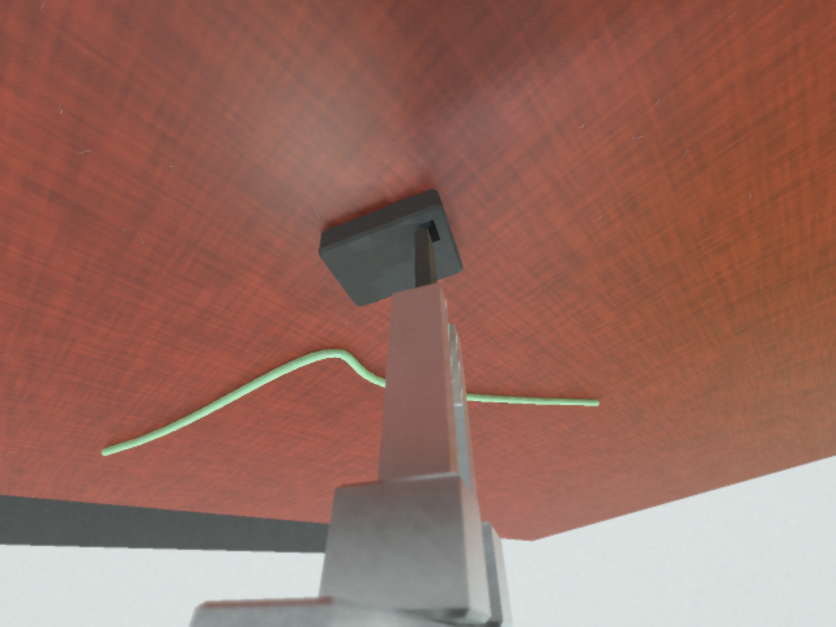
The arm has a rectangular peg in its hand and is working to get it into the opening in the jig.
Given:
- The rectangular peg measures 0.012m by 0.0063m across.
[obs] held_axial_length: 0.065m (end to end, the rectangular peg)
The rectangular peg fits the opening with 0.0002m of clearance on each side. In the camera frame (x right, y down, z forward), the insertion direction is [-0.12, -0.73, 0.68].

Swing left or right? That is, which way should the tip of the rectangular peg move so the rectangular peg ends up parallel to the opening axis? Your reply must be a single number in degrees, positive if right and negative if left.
-6
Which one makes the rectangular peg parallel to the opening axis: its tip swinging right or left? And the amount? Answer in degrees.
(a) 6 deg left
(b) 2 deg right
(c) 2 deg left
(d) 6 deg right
a
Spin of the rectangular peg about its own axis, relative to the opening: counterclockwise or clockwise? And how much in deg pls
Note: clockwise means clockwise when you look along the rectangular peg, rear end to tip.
clockwise, 2 deg
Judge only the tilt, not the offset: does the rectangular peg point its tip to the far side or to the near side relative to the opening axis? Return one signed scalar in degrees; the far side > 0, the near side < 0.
2
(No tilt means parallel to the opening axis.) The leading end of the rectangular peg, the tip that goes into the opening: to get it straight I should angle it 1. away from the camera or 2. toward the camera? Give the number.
2
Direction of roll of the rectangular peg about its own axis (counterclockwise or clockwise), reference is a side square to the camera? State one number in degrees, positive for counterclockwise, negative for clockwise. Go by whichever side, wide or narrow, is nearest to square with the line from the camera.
14
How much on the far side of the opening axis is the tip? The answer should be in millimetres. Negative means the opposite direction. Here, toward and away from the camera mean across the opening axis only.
1
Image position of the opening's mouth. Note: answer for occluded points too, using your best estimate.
(430, 232)
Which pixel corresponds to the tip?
(424, 239)
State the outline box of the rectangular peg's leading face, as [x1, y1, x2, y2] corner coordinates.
[414, 227, 434, 251]
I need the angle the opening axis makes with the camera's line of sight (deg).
35 deg
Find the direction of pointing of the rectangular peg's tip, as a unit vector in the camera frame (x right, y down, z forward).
[-0.02, -0.72, 0.69]
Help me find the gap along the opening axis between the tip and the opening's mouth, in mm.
4 mm
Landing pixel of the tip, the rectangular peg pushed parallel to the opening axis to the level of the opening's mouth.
(423, 235)
